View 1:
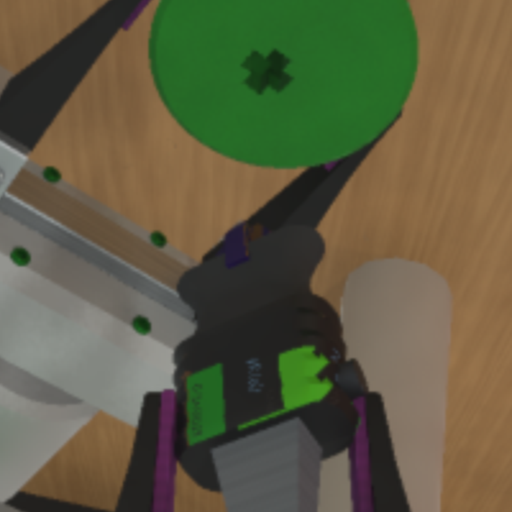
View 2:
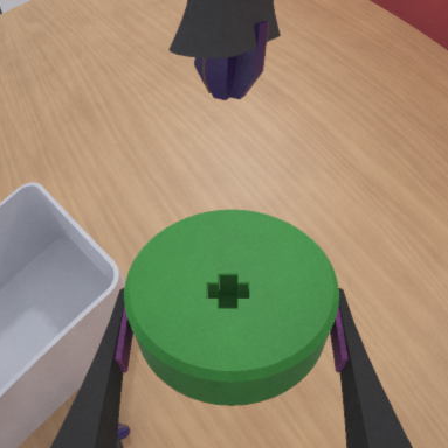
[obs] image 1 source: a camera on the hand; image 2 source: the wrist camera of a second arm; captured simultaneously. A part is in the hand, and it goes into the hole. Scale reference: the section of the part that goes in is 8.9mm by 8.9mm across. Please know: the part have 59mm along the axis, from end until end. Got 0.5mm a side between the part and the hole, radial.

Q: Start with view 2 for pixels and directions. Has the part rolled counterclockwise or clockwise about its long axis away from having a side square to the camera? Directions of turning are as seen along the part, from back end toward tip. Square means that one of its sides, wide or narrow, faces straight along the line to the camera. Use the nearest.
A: clockwise

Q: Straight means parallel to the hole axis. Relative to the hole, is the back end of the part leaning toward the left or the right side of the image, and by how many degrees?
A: Toward the right side, 4 degrees

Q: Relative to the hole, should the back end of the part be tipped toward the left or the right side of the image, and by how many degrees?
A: Toward the left side, 4 degrees

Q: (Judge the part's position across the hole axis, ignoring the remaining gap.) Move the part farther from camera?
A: Yes

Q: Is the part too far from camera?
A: No

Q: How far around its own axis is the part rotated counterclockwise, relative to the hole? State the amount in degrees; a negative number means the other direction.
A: -25

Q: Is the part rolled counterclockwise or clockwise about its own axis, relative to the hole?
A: clockwise

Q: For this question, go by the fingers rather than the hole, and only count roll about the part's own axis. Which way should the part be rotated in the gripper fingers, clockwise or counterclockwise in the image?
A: Clockwise

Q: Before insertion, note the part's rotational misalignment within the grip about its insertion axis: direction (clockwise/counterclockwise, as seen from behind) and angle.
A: Counterclockwise, 27°

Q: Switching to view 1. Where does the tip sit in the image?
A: (247,234)

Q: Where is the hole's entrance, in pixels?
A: (266,72)

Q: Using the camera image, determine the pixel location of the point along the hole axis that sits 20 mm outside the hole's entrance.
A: (263,122)

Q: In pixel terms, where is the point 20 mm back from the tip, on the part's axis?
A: (255,323)

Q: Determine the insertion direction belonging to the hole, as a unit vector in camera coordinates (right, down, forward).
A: [0.03, -0.73, 0.68]

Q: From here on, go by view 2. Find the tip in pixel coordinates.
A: (226,94)

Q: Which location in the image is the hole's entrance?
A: (227,290)

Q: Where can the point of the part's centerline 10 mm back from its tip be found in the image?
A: (231,27)

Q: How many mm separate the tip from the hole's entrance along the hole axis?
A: 49.9 mm

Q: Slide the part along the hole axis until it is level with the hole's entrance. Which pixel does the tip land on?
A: (228,300)

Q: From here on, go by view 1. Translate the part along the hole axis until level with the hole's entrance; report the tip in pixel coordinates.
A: (258,82)

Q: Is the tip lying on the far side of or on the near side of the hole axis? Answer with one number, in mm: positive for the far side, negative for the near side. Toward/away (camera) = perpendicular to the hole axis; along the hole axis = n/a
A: 2.5

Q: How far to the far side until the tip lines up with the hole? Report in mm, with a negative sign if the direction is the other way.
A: -2.5

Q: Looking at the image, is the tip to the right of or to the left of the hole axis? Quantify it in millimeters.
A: left, 1.5 mm
